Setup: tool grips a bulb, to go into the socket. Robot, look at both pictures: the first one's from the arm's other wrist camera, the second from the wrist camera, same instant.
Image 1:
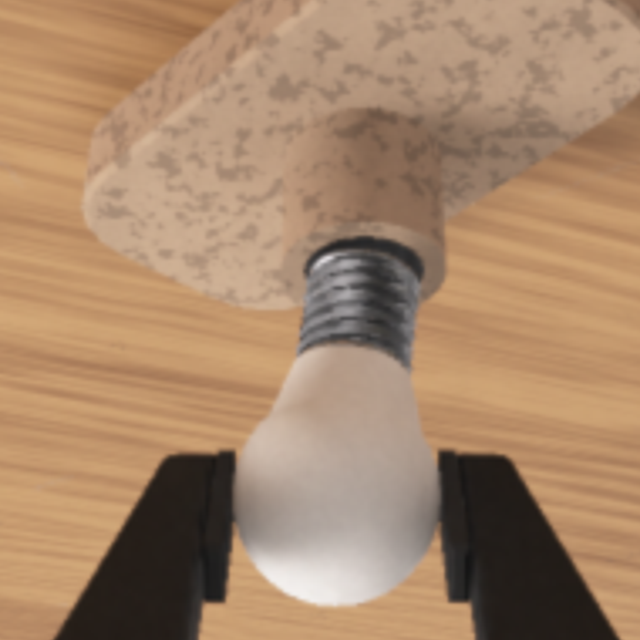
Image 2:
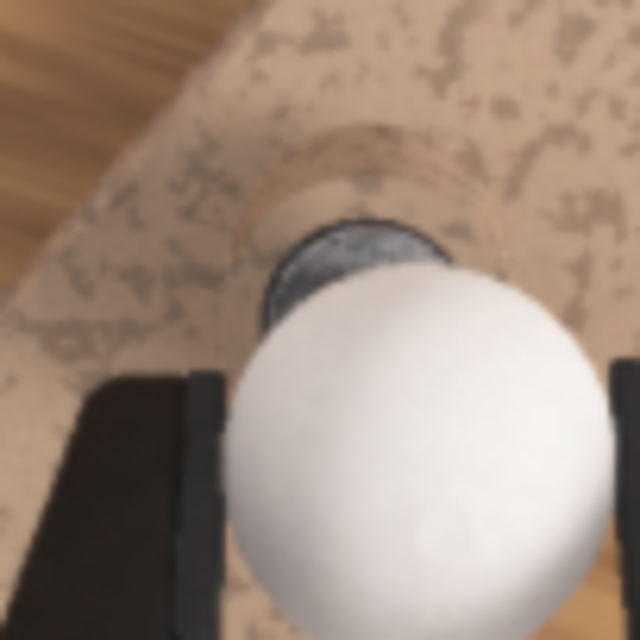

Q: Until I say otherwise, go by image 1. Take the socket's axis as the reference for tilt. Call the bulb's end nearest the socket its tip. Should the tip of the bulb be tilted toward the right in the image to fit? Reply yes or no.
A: no
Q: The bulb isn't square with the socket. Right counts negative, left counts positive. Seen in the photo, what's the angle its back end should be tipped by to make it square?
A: -7°
